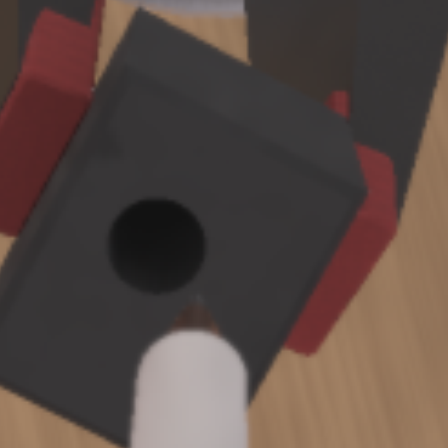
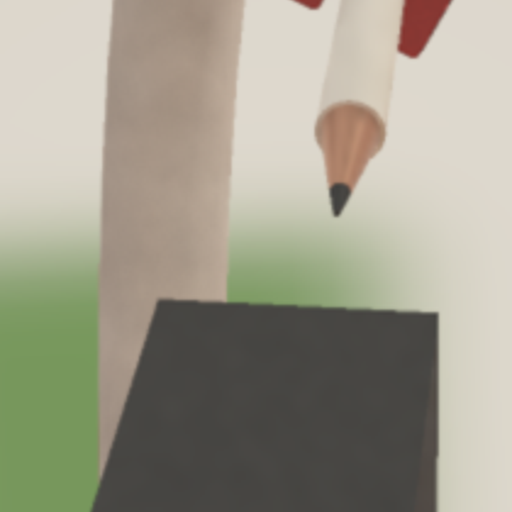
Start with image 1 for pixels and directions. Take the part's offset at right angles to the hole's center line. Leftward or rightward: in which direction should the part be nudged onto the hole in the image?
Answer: Leftward
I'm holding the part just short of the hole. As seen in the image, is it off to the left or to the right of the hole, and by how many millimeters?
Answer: To the right, 4 mm
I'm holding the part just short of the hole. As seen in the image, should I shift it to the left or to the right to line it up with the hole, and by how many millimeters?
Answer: To the left, 4 mm
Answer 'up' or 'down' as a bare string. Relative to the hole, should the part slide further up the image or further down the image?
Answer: down
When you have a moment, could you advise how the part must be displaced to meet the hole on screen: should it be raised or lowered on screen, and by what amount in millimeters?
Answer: Lowered, 2 mm
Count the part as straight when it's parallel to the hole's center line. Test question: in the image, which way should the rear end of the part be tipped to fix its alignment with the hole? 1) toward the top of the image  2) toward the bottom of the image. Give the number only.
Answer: 1
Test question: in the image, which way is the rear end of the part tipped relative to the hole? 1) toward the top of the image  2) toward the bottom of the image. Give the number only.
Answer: 2
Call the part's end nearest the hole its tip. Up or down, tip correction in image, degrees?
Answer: Down 6°
